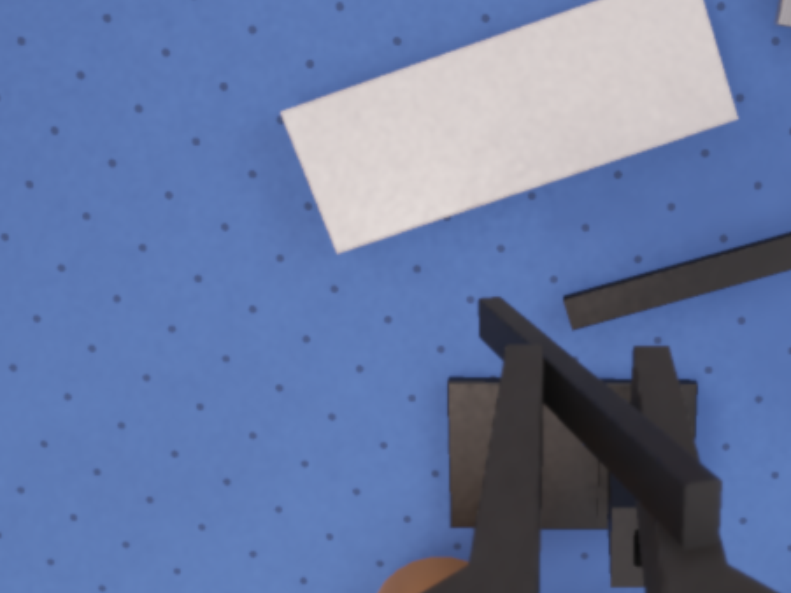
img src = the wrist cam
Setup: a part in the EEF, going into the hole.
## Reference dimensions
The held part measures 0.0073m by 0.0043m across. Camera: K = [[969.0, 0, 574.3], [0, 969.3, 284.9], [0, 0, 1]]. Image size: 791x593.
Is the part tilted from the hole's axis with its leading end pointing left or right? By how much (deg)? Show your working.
Leading end at (490, 317)
50 mm back along its center line: (596, 416)
If it were straight, that would be at (452, 423)
The difference has a component of 142.6 px right
At about 7.84 px/mm, that's 142.6 / 7.84 = 18.2 mm
Its rear end leans asin(18.2 / 50) = 21° that way, so its leading end points left
Answer: 21 deg left
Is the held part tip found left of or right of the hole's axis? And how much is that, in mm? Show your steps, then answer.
Leading end at (490, 317), hole at (647, 548)
Gap along the axis ≈ 0.9 mm
Pushed straight in, it lands at (490, 315)
Its miss has a component of 164.2 px left
Scale that way ≈ 5.49 px/mm
Offset = 164.2 / 5.49 = 29.9 mm
Answer: 29.9 mm left
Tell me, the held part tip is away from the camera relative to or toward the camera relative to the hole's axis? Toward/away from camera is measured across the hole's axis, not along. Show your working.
Leading end at (490, 317), hole at (647, 548)
Gap along the axis ≈ 0.9 mm
Pushed straight in, it lands at (490, 315)
Its miss has a component of 227.0 px toward the camera
Scale that way ≈ 5.13 px/mm
Offset = 227.0 / 5.13 = 44.2 mm
Answer: Toward
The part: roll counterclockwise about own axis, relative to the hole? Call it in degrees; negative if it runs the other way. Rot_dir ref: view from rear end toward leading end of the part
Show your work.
Across its leading end, its midline runs from (478, 318) to (501, 316)
Matched to the hole, that would run from (478, 318) to (501, 316)
So it's rolled about 0°
Answer: 0
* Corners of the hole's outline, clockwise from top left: (634, 529), (660, 529), (659, 567), (633, 567)
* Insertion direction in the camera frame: [0.01, -0.24, 0.97]
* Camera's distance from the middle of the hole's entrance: 18.9 cm
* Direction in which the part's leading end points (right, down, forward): [-0.35, -0.23, 0.91]
